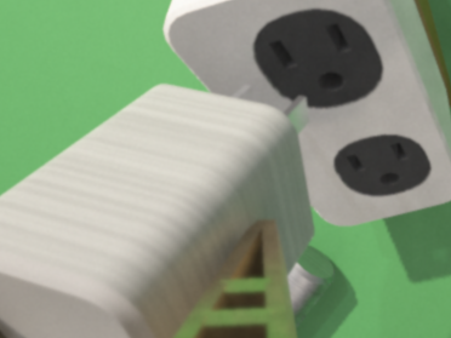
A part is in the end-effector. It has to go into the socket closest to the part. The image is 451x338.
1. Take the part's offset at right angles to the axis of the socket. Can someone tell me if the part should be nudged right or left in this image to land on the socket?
It should be nudged right.

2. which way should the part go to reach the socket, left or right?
right

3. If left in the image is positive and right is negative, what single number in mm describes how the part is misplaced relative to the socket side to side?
+7 mm

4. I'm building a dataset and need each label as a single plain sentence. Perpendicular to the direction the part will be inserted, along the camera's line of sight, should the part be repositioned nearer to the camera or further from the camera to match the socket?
It should be repositioned nearer to the camera.

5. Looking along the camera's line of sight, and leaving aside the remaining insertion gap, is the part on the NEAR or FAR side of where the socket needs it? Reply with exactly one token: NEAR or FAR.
FAR

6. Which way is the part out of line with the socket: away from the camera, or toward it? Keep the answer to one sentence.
It is out of line away from the camera.

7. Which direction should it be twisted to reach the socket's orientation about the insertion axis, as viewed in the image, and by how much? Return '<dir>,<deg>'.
counterclockwise,15

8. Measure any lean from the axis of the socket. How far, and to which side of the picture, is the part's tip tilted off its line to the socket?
26° to the right

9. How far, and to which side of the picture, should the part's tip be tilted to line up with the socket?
26° to the left

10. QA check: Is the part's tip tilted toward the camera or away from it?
The tip is tilted 7° away from the camera.
